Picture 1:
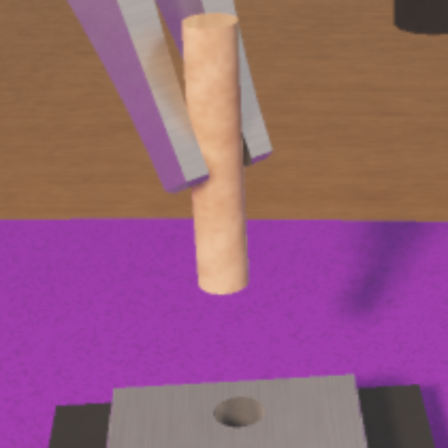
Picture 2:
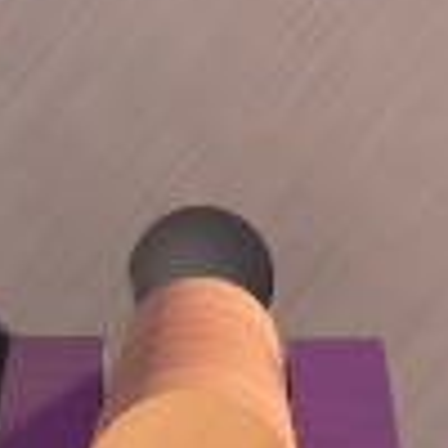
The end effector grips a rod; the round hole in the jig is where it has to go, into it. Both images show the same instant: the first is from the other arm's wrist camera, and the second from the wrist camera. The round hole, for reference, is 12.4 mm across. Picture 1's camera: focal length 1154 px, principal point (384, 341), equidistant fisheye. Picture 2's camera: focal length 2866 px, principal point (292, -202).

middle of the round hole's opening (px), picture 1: (239, 411)
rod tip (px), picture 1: (223, 281)
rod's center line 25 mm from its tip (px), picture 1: (217, 179)
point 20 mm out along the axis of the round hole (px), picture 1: (233, 341)
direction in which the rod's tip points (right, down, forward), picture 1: [-0.01, 0.85, 0.53]
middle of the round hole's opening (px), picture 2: (200, 279)
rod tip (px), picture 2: (200, 357)
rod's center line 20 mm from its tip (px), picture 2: (197, 395)
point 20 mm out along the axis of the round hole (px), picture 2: (200, 304)
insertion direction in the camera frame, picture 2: [-0.03, 0.07, 1.00]
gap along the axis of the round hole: 3.5 cm
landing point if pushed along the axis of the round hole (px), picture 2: (200, 306)
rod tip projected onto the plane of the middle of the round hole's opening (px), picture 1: (233, 408)

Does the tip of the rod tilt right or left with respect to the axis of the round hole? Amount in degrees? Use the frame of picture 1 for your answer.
0°

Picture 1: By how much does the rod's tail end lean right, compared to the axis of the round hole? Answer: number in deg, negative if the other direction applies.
0

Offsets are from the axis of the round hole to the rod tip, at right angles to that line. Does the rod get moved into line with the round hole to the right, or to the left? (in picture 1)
right

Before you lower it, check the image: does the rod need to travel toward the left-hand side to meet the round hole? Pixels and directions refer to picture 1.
No

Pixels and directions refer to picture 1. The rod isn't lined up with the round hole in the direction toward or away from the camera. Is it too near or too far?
Too far
